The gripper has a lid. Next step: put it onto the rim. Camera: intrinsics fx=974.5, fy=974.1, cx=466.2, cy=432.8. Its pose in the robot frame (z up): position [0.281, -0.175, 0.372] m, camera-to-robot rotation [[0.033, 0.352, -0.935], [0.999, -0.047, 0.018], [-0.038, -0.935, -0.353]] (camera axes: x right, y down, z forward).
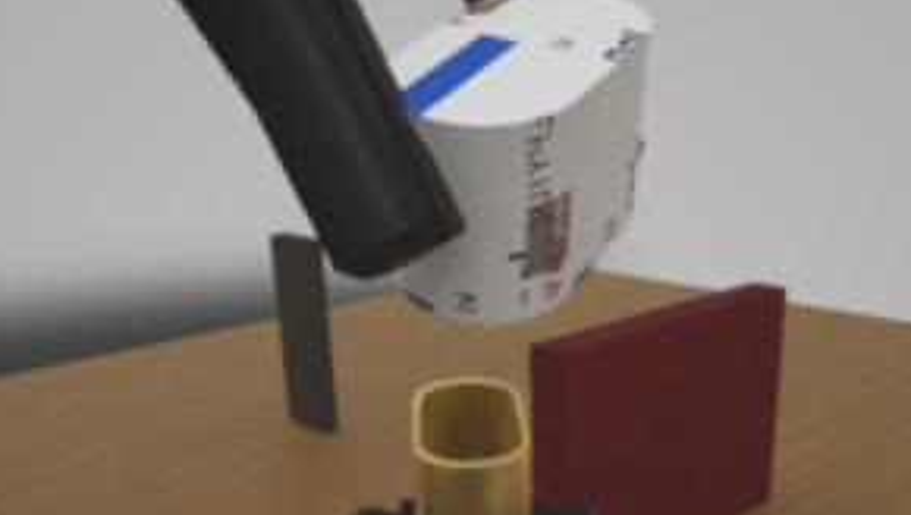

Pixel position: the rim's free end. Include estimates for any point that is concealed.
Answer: (469, 418)
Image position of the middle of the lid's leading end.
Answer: (517, 240)
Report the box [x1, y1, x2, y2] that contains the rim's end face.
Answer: [412, 378, 530, 467]
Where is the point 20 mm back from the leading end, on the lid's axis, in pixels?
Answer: (519, 72)
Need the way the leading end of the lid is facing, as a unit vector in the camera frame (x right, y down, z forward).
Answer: [0.03, 0.71, 0.71]
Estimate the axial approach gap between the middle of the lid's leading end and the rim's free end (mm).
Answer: 22 mm
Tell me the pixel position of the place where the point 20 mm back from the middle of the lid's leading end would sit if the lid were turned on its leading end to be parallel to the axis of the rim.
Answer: (516, 54)
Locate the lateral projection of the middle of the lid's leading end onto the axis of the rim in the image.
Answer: (464, 242)
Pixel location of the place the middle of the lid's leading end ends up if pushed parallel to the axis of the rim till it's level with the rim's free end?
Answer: (518, 417)
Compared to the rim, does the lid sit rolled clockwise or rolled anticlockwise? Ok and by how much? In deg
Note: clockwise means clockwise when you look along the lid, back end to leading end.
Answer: Clockwise, 34.8°
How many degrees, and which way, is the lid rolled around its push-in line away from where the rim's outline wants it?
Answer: 34.8° clockwise.
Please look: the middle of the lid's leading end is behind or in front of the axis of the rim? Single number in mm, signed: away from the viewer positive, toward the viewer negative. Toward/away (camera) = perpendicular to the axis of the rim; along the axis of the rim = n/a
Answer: 0
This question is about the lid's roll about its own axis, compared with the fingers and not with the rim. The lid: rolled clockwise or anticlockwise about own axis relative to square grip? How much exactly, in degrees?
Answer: Anticlockwise, 1.4°
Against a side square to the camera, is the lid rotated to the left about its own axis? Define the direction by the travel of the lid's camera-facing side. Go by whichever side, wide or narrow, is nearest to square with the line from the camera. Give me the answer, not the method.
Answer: Yes
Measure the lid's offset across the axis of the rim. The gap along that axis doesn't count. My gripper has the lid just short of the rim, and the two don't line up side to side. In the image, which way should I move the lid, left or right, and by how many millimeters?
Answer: Left, 6 mm
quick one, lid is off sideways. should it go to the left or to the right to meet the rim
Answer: to the left
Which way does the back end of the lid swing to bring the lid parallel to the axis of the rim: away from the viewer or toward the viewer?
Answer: Away
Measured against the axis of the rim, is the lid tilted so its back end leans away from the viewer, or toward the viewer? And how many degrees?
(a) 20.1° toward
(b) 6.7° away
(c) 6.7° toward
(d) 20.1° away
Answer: a
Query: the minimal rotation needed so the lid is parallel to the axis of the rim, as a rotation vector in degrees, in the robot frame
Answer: [-1, -20, 0]
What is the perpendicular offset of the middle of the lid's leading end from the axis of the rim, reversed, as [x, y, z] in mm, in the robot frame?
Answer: [-0.2, -6.1, 0.1]
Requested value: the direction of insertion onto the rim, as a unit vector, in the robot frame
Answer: [-0.07, -0.01, -1.00]
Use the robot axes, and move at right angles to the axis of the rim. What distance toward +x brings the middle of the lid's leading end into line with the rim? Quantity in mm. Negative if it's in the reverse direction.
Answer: 0
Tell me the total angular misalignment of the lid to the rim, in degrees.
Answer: 20.1°
